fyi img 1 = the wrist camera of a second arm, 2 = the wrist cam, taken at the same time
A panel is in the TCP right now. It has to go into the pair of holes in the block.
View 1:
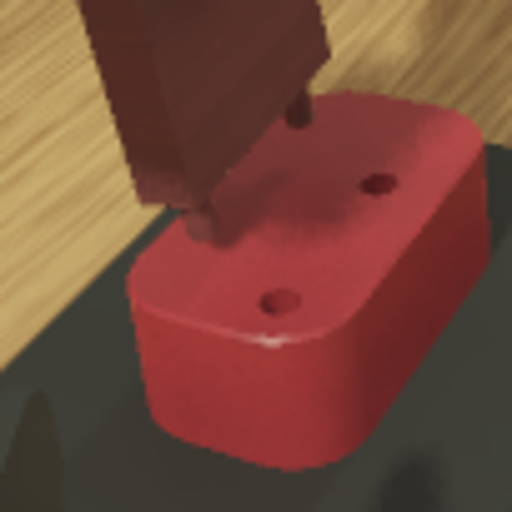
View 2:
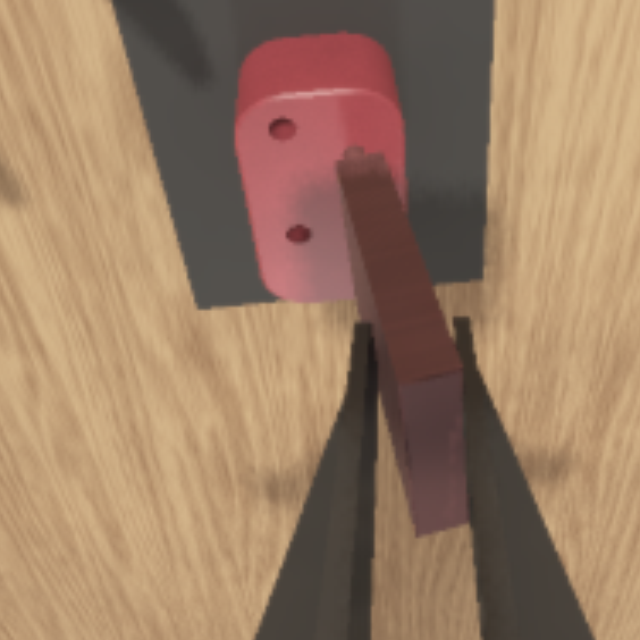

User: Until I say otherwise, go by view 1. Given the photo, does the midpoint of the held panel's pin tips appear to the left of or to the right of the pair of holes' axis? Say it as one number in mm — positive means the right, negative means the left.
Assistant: -9.7
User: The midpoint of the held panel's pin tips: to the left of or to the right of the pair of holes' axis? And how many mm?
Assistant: Left, 9.7 mm
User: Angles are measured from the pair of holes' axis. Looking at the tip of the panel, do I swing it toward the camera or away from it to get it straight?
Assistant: Away
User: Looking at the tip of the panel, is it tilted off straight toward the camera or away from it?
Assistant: Toward
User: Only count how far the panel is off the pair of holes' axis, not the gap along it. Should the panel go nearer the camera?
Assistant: Yes
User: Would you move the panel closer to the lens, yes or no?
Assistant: Yes
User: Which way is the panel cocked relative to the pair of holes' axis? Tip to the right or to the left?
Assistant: Right
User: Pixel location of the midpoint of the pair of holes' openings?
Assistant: (332, 240)
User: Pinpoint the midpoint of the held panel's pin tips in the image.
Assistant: (255, 176)
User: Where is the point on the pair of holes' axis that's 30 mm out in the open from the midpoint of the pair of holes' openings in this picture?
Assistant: (311, 56)
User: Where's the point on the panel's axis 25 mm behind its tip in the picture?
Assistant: (214, 26)
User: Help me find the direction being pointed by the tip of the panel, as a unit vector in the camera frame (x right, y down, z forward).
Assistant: [0.22, 0.90, 0.38]
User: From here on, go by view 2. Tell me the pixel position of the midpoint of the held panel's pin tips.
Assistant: (360, 207)
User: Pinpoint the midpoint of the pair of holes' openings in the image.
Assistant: (291, 184)
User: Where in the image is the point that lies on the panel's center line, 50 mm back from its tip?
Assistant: (422, 410)
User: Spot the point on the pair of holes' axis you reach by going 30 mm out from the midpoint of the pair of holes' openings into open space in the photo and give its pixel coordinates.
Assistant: (291, 293)
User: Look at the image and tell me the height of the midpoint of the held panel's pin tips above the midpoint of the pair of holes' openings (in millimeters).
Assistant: 5.1 mm
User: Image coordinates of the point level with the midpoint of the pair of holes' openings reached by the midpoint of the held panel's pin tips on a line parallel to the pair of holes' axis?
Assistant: (358, 191)
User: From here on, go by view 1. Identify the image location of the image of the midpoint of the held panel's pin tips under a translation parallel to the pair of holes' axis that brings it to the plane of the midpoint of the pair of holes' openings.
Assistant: (259, 205)
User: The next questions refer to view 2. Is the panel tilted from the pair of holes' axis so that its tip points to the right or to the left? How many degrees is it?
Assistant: Left, 7 degrees
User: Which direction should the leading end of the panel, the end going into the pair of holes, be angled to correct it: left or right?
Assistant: right
